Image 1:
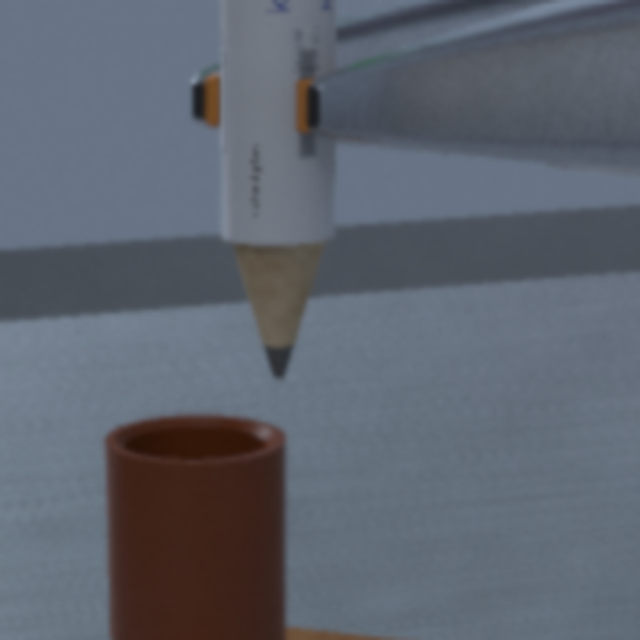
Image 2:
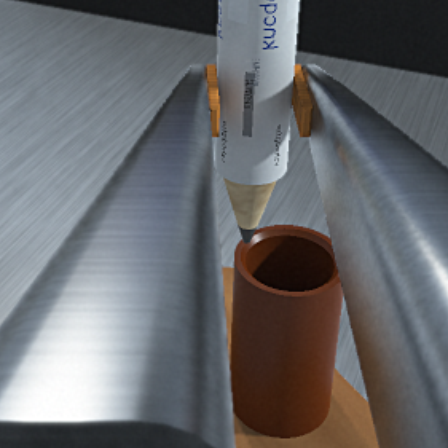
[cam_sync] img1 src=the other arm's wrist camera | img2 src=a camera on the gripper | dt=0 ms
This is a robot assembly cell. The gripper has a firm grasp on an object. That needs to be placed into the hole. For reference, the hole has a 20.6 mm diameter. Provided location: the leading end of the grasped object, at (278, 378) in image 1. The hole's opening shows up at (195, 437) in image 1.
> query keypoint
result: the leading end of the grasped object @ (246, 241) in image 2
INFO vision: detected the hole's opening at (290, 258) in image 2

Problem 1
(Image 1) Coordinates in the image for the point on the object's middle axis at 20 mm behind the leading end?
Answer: (278, 235)
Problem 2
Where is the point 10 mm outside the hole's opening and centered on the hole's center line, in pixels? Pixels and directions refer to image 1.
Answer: (194, 369)
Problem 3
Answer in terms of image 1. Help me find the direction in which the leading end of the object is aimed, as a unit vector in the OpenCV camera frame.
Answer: [0.04, 0.97, 0.25]
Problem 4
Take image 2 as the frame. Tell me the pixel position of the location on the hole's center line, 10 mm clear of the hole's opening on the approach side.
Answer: (292, 223)
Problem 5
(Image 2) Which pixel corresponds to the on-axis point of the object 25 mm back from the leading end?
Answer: (251, 143)
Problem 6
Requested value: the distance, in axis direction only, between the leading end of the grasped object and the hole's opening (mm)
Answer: 9.5
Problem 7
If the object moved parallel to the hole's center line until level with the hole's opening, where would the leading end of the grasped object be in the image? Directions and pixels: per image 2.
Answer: (245, 275)
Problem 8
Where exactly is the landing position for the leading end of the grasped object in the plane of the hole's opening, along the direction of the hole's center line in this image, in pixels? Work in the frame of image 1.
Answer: (278, 444)
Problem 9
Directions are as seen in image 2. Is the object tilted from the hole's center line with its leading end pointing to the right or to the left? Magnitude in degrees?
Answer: 0.1 deg left
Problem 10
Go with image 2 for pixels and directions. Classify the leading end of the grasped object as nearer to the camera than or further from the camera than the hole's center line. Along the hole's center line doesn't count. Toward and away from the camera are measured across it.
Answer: nearer
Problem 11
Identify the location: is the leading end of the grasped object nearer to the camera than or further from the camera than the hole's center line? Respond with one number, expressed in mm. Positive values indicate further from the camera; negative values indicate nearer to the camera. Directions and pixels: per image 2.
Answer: -7.4
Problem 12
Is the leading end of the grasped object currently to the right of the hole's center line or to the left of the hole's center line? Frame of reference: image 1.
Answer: right
